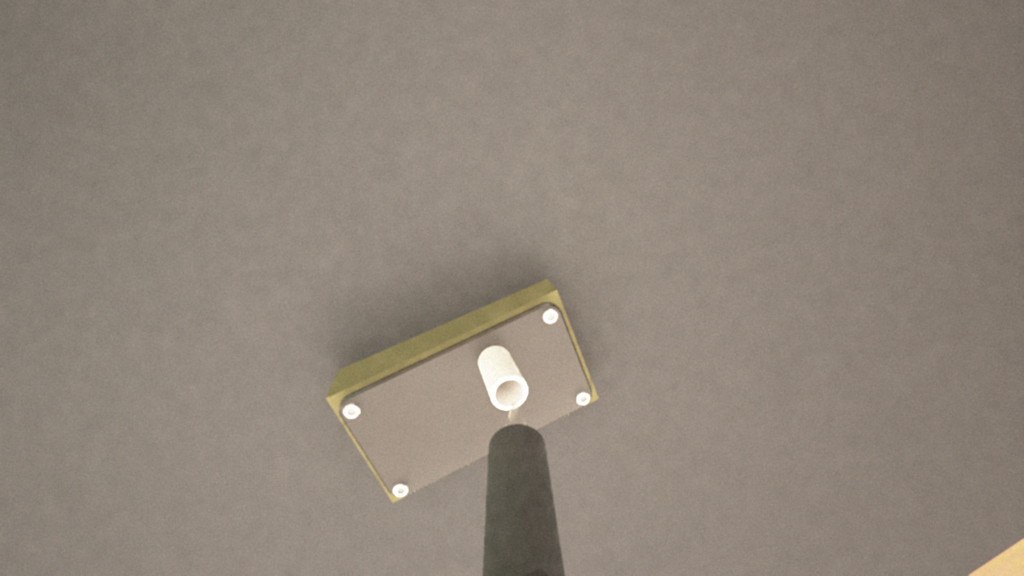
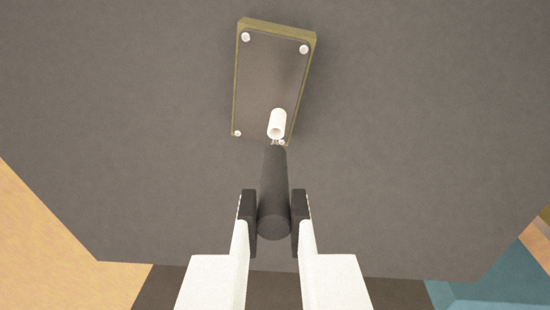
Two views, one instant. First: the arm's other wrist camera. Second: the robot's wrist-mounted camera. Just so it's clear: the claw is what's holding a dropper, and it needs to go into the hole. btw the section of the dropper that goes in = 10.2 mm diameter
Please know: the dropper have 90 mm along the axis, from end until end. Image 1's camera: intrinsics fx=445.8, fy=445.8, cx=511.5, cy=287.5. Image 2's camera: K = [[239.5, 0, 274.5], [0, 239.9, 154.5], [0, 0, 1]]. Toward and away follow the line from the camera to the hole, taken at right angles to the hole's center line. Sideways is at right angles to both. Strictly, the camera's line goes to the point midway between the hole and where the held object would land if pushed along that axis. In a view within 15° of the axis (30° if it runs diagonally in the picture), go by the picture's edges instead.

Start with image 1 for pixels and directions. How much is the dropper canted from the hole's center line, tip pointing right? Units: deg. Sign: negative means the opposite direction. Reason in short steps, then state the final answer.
Tip at (514, 405)
50 mm back along its center line: (520, 520)
If it were straight, that would be at (565, 513)
The difference has a component of 43.4 px left
At about 4.36 px/mm, that's 43.4 / 4.36 = 10.0 mm
Its back end leans asin(10.0 / 50) = 12° that way, so its tip points right
So: 12
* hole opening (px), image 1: (509, 393)
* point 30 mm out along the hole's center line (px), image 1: (532, 442)
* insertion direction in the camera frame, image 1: [-0.23, -0.26, 0.94]
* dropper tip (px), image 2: (274, 139)
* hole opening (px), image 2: (275, 133)
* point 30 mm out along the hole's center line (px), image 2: (271, 157)
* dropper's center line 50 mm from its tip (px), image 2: (274, 177)
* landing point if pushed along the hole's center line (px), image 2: (275, 133)
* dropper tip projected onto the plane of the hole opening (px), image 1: (509, 393)
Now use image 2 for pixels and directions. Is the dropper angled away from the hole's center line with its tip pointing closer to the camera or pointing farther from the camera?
farther
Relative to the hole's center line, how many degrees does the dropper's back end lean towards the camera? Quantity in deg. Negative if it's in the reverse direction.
11
